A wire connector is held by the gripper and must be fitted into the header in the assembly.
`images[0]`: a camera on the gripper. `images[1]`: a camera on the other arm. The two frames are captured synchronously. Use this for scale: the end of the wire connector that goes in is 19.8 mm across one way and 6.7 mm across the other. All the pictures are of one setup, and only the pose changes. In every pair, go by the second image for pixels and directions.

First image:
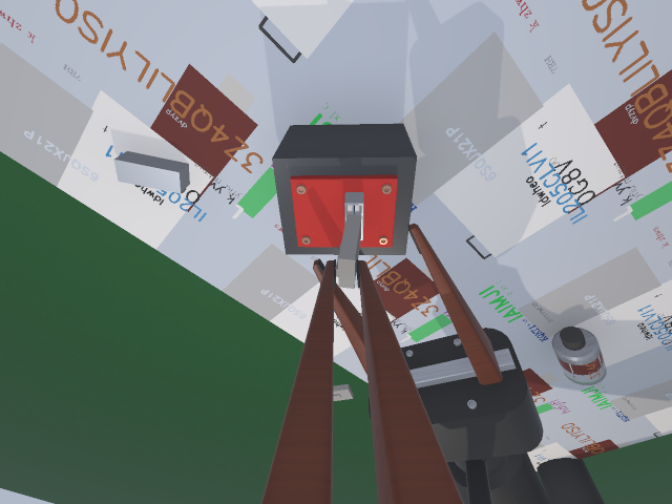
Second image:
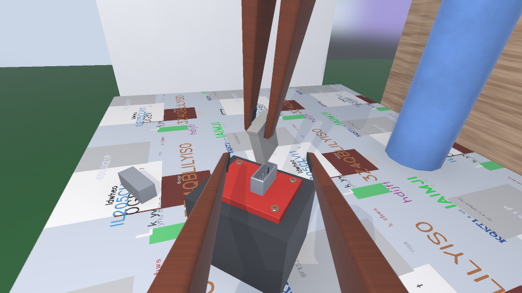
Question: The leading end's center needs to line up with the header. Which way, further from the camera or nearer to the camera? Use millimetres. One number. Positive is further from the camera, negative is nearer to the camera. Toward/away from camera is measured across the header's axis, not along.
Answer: -3.1
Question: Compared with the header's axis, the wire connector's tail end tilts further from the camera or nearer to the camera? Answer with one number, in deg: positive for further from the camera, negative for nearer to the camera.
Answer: -11
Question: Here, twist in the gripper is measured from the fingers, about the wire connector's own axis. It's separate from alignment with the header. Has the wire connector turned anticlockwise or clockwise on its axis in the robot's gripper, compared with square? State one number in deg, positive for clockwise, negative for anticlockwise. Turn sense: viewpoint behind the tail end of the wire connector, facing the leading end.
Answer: -2
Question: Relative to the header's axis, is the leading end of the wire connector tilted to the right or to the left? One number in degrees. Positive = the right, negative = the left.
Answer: 12
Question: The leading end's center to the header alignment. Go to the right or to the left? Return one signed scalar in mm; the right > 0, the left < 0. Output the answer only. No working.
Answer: -1.3
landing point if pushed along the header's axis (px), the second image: x=266, y=167
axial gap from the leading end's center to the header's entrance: 11.3 mm

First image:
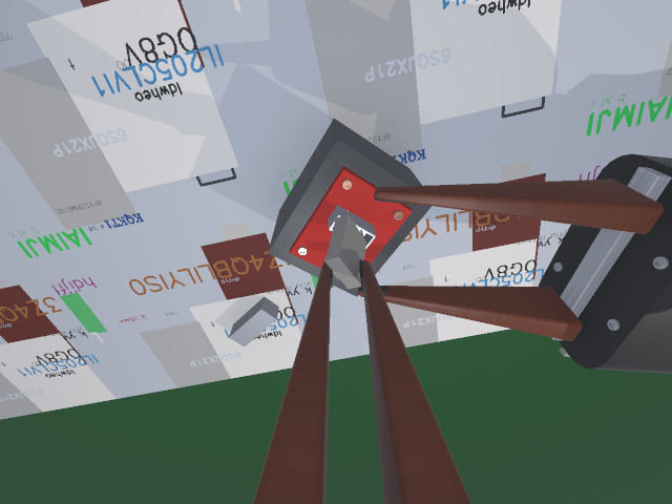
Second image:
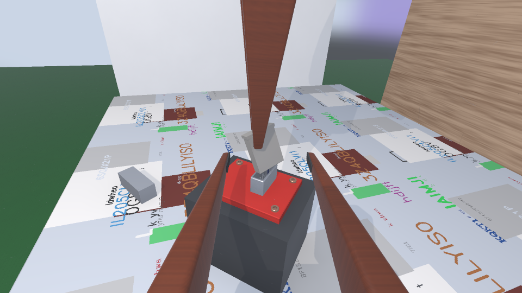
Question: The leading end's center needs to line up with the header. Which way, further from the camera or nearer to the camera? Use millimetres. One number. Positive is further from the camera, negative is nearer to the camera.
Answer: -1.3
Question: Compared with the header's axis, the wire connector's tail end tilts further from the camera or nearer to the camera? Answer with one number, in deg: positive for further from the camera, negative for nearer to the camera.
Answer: 8
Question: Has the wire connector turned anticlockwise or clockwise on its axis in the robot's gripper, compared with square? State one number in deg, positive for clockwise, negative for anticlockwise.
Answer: -29
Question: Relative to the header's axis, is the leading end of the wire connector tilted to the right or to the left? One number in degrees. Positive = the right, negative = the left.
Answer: 20
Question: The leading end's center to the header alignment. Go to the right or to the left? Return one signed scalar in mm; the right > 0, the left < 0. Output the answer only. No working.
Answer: -3.2
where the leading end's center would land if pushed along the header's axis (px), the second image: x=269, y=169
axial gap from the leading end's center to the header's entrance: 2.9 mm

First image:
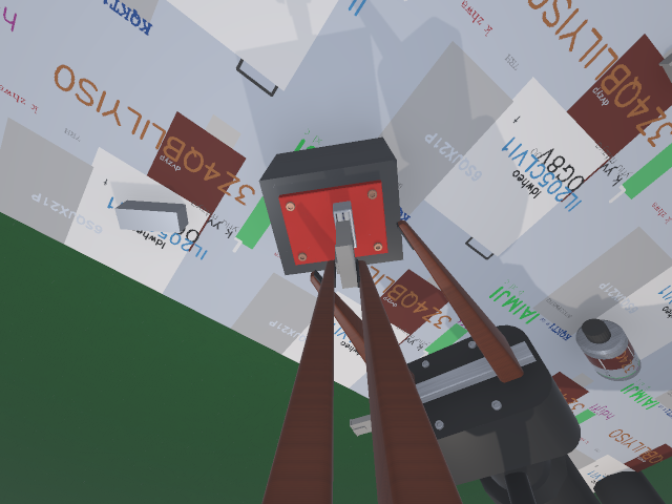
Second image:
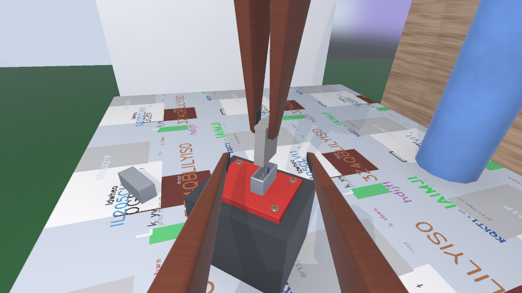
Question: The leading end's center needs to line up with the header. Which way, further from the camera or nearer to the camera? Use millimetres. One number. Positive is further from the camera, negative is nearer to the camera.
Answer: 0.0
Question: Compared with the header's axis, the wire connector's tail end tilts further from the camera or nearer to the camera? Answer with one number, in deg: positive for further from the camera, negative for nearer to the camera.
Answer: 0
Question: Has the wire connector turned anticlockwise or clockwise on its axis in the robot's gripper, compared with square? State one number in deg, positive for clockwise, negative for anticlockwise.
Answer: -9
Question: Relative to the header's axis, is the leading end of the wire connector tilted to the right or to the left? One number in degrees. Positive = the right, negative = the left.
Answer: 0
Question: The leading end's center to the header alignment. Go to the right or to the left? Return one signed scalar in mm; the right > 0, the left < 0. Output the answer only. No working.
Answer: 0.0
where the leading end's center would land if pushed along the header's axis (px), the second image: x=264, y=170
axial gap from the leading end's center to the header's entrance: 9.5 mm

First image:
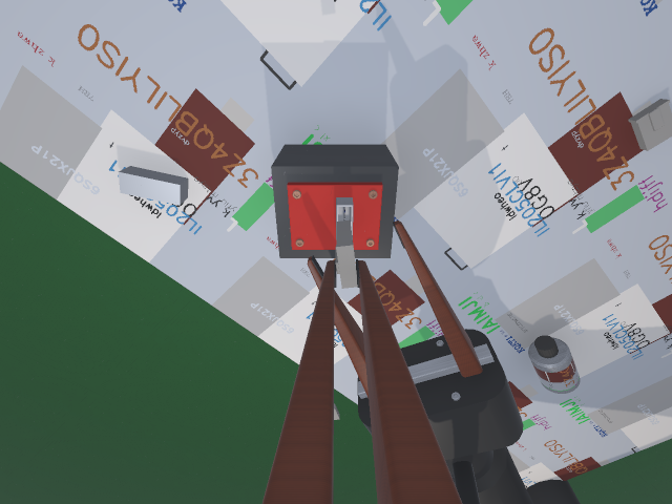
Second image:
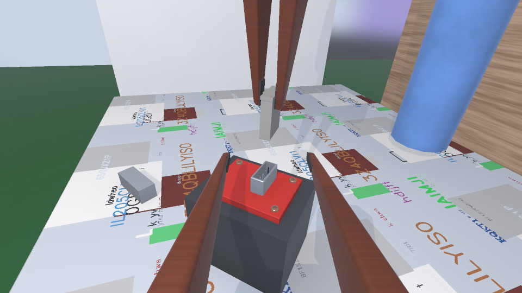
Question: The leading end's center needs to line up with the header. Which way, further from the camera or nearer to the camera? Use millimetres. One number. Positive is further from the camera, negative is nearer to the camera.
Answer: -3.6
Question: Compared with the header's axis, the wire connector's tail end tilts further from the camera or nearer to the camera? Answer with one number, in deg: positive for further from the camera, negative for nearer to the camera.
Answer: 0
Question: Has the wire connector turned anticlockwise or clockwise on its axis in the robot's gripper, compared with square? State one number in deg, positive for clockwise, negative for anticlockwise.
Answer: -7
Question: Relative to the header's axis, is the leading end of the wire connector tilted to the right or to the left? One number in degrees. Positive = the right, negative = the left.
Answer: 0
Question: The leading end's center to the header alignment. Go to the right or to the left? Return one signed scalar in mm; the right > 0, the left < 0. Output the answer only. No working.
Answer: -1.4
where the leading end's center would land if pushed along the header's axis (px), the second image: x=266, y=167
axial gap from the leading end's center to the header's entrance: 26.6 mm
